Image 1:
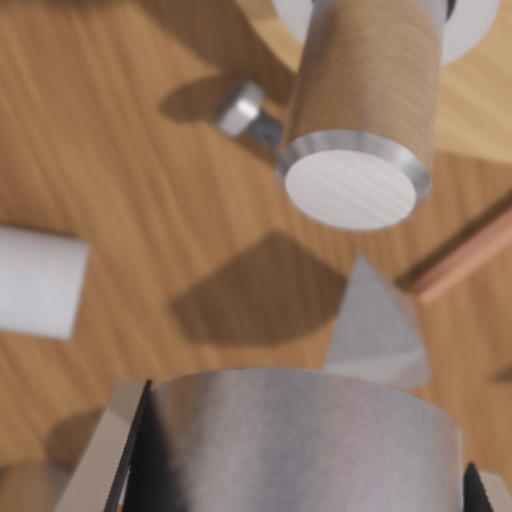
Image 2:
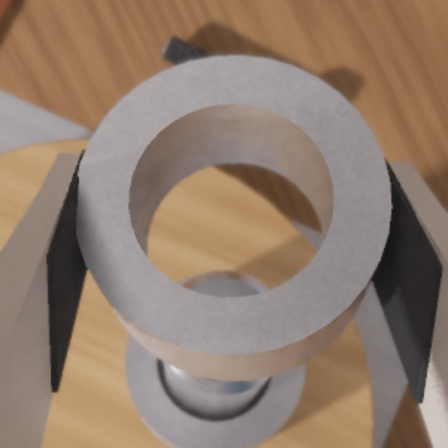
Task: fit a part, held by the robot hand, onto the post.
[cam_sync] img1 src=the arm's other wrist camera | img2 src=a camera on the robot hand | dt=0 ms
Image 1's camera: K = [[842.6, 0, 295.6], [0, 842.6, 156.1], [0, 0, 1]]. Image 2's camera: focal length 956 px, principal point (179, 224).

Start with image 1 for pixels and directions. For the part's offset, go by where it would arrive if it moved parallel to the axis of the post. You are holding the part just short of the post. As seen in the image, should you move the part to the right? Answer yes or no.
Yes
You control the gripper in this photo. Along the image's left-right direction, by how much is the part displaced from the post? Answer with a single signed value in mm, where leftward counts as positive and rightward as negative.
+1.3 mm
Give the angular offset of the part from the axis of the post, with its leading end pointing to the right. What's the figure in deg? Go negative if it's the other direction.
-4
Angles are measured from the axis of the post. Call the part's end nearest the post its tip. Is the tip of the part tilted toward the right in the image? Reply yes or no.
no
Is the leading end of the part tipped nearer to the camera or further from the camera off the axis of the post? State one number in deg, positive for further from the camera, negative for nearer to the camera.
-3
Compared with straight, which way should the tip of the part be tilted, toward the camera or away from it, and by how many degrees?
Away from the camera, 3°
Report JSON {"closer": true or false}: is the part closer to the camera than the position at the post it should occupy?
{"closer": false}
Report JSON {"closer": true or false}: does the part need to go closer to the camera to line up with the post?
{"closer": true}
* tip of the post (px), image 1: (349, 192)
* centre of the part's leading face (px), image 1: (300, 427)
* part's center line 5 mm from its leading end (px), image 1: (296, 467)
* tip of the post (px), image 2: (223, 329)
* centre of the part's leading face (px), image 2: (234, 245)
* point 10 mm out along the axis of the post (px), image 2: (226, 320)
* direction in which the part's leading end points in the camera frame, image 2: [0.08, 0.31, 0.95]
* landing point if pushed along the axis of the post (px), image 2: (224, 290)
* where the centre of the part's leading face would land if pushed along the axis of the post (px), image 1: (336, 217)
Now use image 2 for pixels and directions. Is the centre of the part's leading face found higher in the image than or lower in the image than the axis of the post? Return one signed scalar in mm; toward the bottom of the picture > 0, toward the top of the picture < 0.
-7.2
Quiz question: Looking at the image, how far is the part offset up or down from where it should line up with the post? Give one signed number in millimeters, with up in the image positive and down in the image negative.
+7.2 mm
